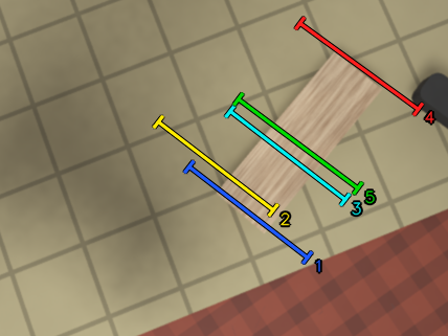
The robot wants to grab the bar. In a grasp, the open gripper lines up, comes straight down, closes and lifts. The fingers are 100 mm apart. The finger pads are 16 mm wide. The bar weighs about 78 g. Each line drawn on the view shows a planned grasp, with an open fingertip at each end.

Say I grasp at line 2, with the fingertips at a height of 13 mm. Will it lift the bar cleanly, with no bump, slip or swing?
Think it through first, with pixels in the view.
Open fingertips: (158, 121) and (273, 210)
Way in: a finger hits the bar at (284, 205).
Answer: No
